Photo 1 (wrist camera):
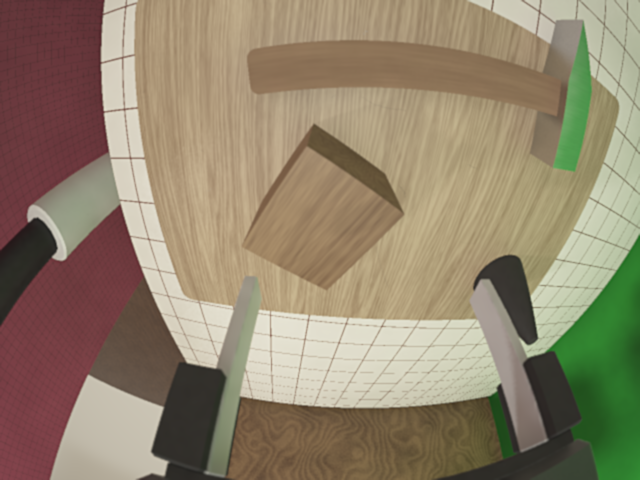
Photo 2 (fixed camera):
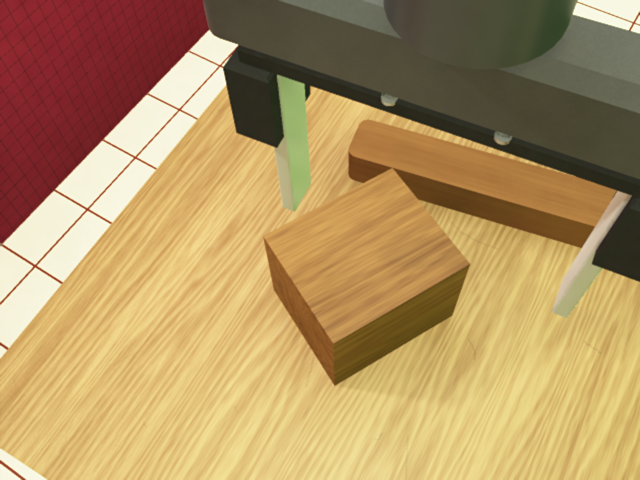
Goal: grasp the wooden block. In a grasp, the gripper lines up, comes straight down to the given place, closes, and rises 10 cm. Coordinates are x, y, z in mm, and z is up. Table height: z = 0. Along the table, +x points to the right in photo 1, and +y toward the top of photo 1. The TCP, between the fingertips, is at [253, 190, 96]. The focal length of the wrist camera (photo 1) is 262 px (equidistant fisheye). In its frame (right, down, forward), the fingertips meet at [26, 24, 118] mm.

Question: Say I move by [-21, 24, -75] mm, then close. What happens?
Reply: It's held firmly, and lifts cleanly.

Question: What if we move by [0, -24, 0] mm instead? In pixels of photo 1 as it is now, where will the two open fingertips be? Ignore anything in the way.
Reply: [267, 318] and [458, 318]

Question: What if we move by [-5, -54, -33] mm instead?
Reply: [274, 306] and [424, 308]

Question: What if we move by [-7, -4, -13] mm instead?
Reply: [253, 274] and [453, 278]

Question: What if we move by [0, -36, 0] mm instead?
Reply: [270, 330] and [451, 330]
